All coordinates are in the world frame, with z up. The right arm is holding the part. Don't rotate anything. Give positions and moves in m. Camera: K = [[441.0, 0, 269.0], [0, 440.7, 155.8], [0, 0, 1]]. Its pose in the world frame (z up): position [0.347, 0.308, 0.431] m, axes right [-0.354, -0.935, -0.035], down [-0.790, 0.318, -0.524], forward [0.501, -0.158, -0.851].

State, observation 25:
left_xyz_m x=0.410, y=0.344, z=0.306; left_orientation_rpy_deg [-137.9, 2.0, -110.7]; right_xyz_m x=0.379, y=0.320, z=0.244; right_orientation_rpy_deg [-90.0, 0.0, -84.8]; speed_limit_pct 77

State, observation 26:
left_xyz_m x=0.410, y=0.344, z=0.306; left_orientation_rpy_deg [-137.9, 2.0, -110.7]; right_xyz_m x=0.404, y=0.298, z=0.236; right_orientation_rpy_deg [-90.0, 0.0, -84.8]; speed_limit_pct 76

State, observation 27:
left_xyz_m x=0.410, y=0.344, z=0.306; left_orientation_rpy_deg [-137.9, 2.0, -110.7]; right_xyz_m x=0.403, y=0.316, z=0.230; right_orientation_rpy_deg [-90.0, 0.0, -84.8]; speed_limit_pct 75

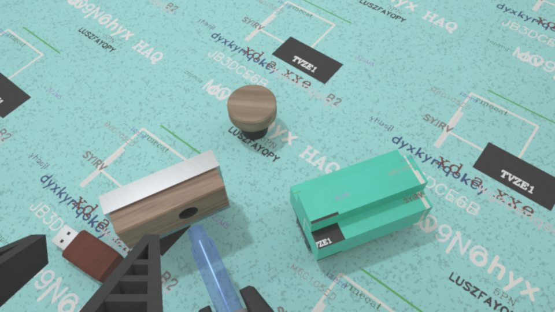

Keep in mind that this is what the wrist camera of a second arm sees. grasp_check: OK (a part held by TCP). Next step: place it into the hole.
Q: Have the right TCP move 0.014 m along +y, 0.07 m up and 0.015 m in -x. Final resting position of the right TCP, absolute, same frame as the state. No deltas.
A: x=0.388, y=0.330, z=0.300

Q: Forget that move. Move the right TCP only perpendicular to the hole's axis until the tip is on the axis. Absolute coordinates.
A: x=0.403, y=0.316, z=0.230

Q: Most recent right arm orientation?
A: [-90.0, 0.0, -84.8]
